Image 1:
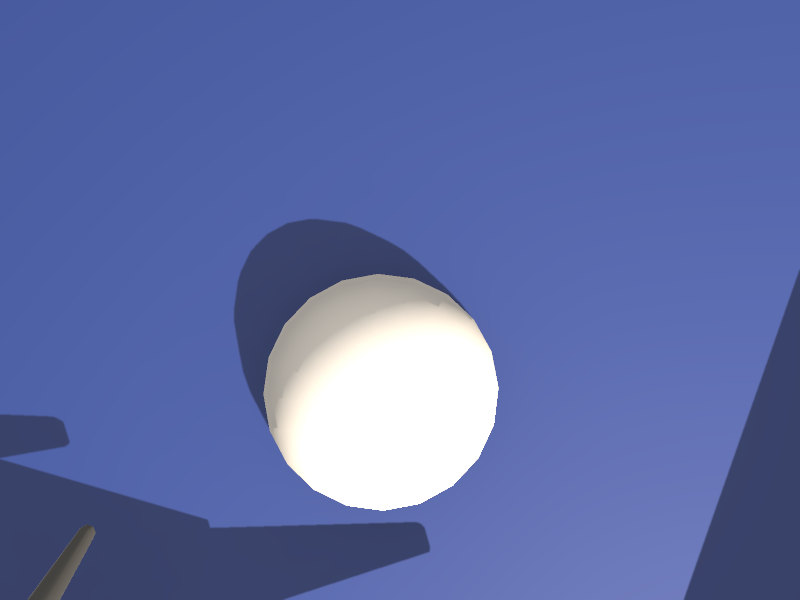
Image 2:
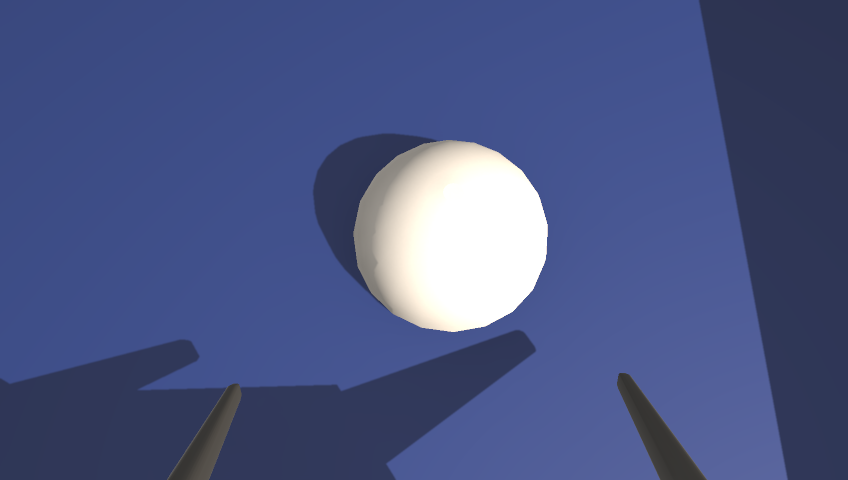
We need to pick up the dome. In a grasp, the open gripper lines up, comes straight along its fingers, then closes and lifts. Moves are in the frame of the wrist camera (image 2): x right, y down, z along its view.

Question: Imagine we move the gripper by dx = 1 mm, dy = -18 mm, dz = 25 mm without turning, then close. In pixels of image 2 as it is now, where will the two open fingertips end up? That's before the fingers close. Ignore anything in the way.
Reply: [271, 313] and [594, 304]

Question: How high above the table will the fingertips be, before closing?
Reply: 6 mm

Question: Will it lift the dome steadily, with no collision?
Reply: No

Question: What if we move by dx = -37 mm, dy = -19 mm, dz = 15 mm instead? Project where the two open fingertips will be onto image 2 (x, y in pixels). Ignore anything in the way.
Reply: [137, 316] and [479, 306]

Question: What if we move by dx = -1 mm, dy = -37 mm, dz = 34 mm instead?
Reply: [270, 255] and [577, 247]

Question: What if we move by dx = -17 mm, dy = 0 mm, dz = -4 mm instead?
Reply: [174, 393] and [560, 382]
